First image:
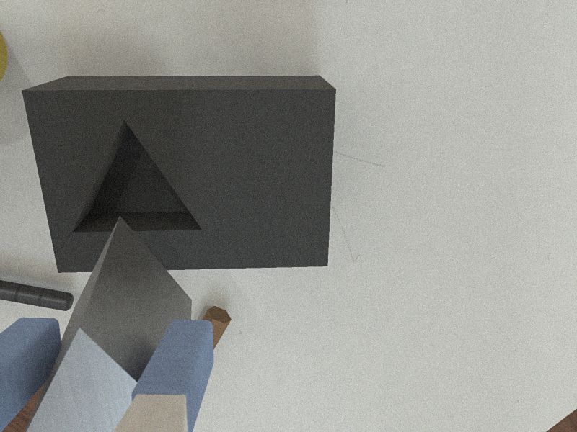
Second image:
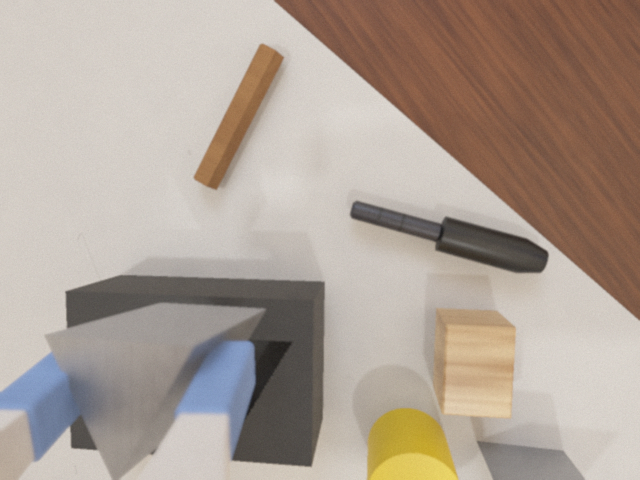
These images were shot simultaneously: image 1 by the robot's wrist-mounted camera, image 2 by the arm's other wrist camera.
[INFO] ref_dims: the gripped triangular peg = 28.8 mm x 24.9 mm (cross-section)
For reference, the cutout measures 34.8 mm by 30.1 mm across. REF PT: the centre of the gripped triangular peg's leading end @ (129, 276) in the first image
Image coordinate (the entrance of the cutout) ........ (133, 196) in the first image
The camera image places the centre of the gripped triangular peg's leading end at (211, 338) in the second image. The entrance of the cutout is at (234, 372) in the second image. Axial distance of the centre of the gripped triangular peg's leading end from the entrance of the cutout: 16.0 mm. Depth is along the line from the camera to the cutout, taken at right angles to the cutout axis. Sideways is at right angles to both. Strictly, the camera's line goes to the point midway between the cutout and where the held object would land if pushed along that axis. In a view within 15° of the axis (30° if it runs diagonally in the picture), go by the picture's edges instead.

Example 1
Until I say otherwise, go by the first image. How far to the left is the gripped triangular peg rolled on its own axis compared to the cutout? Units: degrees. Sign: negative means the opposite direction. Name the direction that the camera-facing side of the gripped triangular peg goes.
0

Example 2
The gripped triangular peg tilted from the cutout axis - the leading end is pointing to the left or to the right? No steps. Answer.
left

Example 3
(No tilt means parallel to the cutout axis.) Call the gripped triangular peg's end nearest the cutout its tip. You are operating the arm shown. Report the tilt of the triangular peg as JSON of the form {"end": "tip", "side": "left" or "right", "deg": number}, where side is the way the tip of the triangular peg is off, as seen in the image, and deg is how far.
{"end": "tip", "side": "left", "deg": 6}

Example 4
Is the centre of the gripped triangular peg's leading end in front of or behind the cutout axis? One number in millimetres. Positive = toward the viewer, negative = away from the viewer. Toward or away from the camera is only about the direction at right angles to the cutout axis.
-12

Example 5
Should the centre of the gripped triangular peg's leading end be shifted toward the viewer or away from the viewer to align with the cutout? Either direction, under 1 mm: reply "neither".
toward
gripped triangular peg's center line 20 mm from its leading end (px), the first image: (115, 330)
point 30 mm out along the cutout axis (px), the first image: (99, 246)
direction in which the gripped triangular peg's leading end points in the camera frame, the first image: [-0.14, -0.44, 0.89]
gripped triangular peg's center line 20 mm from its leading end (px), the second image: (172, 358)
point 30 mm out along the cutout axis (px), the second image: (195, 420)
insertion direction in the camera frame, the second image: [0.11, -0.09, 0.99]
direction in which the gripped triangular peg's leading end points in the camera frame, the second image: [0.19, -0.01, 0.98]
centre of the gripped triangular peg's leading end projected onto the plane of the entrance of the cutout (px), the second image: (230, 321)
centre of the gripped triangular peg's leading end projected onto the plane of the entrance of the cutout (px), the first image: (143, 247)
